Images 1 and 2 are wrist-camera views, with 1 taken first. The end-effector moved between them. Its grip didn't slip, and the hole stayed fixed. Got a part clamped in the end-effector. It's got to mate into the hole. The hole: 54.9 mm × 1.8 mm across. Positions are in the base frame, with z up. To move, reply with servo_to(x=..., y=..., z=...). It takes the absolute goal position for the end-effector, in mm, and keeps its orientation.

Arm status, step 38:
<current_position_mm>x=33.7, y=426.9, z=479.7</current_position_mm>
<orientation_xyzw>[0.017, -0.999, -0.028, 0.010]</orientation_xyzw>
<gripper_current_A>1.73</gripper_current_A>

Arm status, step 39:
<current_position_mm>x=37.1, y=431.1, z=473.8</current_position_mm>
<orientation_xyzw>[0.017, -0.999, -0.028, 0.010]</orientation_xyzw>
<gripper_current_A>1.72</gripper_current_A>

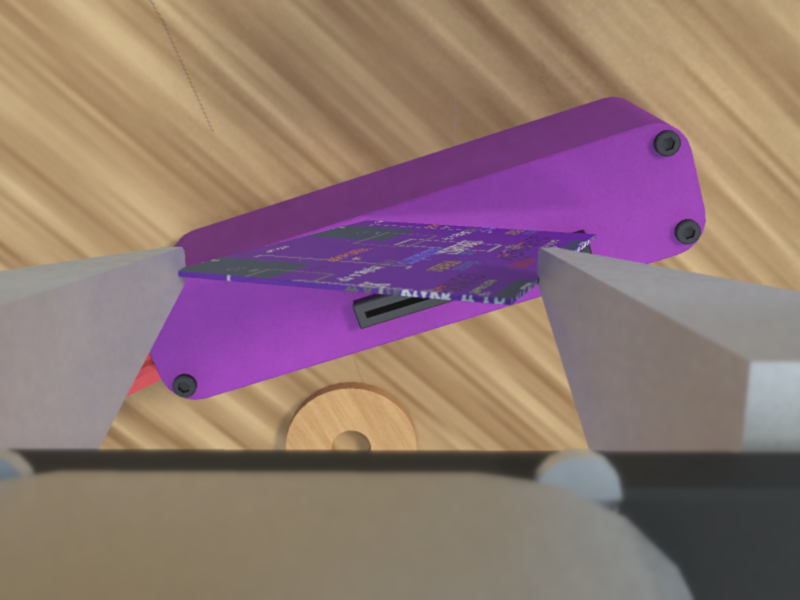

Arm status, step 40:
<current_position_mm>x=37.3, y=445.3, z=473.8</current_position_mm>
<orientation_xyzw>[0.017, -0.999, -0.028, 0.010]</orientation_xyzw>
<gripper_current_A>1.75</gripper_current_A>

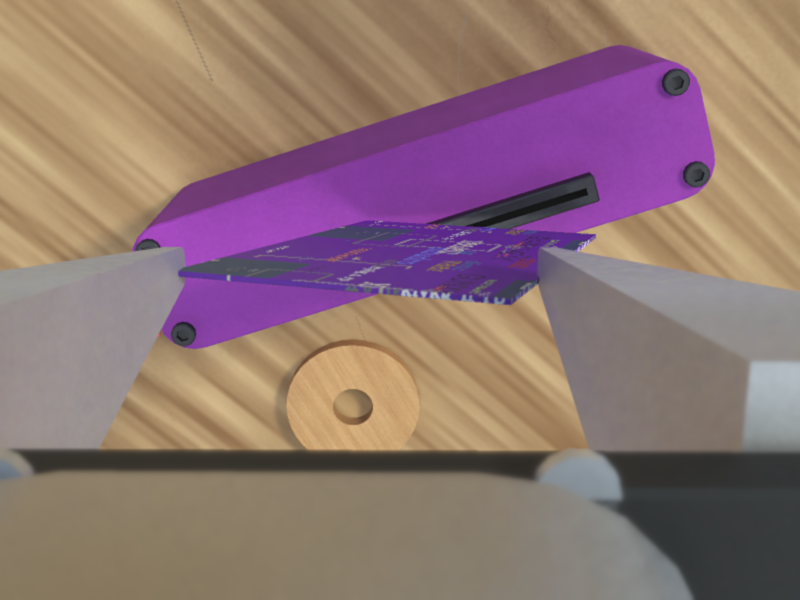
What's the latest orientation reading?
[0.017, -0.999, -0.028, 0.010]
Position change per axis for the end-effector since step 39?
x=0.2, y=14.2, z=0.0
